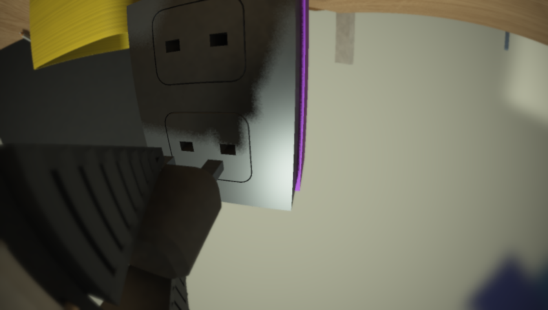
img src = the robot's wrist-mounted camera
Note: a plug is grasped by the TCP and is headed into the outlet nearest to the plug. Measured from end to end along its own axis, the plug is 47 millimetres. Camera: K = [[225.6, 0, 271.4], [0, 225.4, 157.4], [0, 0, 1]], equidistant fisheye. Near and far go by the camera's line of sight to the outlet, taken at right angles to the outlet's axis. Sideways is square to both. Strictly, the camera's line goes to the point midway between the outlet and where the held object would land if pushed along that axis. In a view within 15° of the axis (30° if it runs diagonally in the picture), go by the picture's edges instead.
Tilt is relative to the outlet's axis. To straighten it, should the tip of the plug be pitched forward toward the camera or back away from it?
The tip should be pitched forward toward the camera.
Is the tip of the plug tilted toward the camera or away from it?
away
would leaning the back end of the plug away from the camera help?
yes
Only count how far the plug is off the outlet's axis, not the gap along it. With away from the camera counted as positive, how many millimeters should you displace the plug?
2.5 mm
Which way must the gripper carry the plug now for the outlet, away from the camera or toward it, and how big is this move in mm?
Away from the camera, 2.5 mm.
